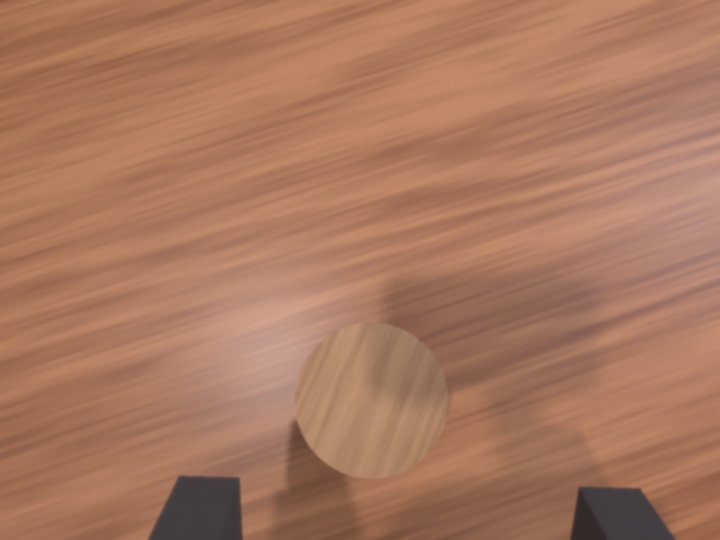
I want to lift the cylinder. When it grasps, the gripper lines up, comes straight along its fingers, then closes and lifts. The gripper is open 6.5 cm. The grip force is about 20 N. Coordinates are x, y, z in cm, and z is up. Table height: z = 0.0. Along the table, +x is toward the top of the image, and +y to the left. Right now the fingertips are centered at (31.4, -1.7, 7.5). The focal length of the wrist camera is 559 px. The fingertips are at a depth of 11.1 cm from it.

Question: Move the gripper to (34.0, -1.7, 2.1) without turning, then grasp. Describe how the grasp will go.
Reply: It's held firmly, and lifts cleanly.
